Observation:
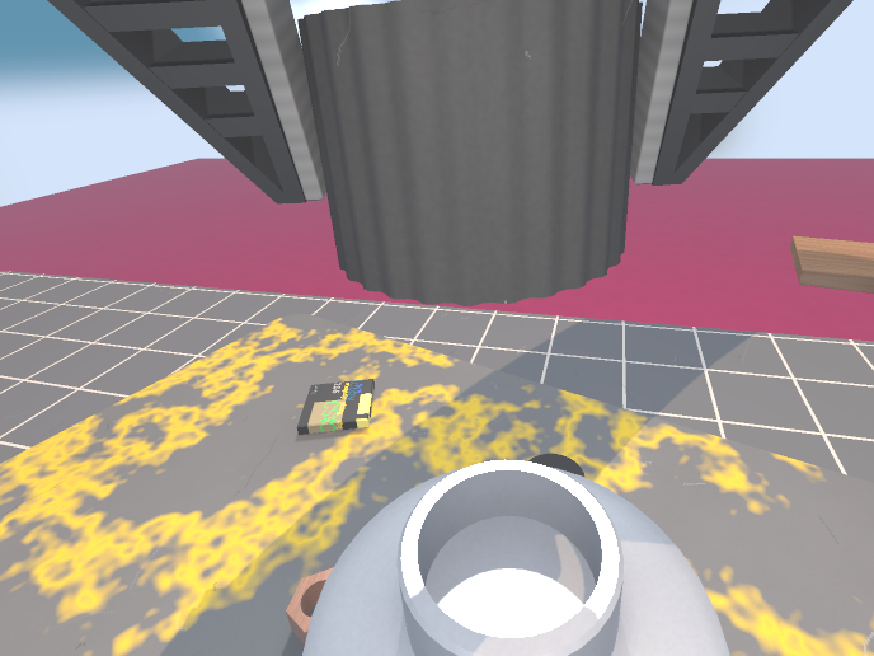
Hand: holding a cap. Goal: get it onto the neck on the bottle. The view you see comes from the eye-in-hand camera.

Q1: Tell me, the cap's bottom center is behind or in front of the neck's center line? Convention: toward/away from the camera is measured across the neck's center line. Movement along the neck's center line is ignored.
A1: Behind

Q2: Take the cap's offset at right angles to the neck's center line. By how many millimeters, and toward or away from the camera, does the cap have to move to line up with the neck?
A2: 15 mm toward the camera.

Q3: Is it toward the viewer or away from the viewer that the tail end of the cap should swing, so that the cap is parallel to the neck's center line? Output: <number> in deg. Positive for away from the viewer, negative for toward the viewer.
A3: 0

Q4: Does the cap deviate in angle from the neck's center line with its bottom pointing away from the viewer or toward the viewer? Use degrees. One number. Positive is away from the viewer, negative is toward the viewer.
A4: 0

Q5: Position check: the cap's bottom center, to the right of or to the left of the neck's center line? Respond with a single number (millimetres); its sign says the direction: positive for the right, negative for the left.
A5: -2

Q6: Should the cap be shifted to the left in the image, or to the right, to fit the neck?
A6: It should be shifted to the right.
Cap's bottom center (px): (480, 242)
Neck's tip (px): (508, 539)
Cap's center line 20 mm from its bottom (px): (473, 101)
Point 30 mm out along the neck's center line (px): (503, 377)
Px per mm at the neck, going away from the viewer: 5.8
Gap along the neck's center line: 43 mm
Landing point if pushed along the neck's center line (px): (491, 465)
